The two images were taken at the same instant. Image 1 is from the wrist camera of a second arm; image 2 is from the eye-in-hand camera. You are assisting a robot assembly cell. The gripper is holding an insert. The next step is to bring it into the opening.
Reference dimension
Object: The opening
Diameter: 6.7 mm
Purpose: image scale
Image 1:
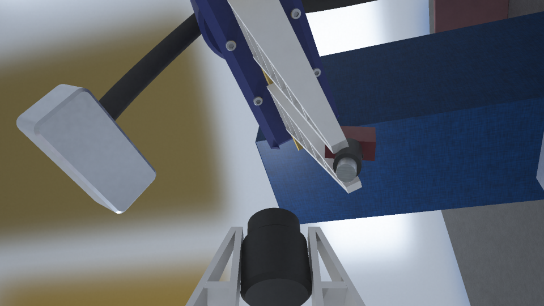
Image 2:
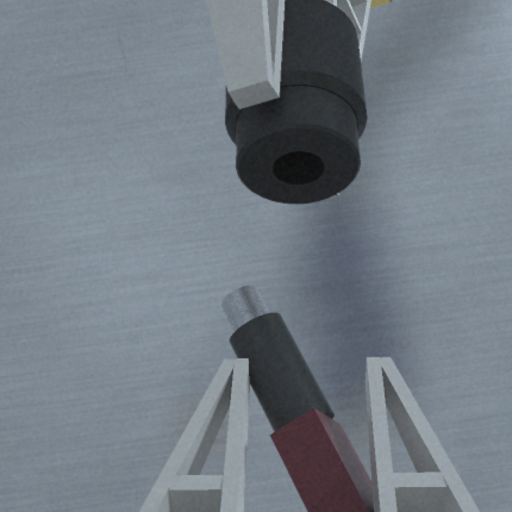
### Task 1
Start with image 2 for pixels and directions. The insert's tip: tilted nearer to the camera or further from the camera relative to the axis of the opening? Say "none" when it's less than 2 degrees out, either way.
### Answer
Nearer
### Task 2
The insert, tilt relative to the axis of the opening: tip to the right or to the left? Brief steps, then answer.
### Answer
Tip at (238, 296)
30 mm back along its center line: (334, 481)
If it were straight, that would be at (236, 501)
The difference has a component of 99.4 px to the right
At about 7.72 px/mm, that's 99.4 / 7.72 = 12.9 mm
Its tail end leans asin(12.9 / 30) = 25° that way, so its tip points to the left
Answer: Left
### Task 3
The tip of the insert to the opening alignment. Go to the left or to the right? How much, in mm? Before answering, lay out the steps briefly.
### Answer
Tip at (238, 296), opening at (298, 168)
Gap along the axis ≈ 3.0 mm
Pushed straight in, it lands at (238, 279)
Its miss has a component of 61.0 px to the left
Scale that way ≈ 7.19 px/mm
Offset = 61.0 / 7.19 = 8.5 mm
Answer: Right, 8.5 mm
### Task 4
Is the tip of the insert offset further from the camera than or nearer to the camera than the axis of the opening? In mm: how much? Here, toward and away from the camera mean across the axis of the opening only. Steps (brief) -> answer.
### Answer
Image 2: tip at (238, 296), opening at (298, 168)
Image 1: tip at (346, 173), opening at (273, 224)
Let g be the gap along the axis, d the offset away from image 2's camera, and s the offset to the right in image 2
s ≈ -8.5 mm
In image 2 it looks 18.6 mm out along the axis: 0.77 g + 0.64 d + 0.03 s = 18.6
In image 1 it looks 21.3 mm across the axis (right is positive): 0.93 d + 0.36 s = 21.3
Solving: g = 2.7 mm, d = 26.2 mm
Answer: Further, 26.2 mm
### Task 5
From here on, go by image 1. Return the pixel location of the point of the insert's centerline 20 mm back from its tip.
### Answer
(349, 152)
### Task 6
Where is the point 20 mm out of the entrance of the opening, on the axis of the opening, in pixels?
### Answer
(271, 179)
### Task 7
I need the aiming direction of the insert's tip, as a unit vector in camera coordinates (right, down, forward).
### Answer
[-0.22, 0.30, -0.93]
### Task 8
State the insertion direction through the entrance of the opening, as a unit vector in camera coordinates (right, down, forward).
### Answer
[0.04, 0.63, -0.77]
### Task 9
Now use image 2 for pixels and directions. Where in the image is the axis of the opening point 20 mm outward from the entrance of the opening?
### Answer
(305, 305)
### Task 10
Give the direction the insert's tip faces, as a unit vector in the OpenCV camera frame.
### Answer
[-0.47, -0.76, 0.45]
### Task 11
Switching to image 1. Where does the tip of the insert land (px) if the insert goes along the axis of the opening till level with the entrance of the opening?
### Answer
(347, 180)
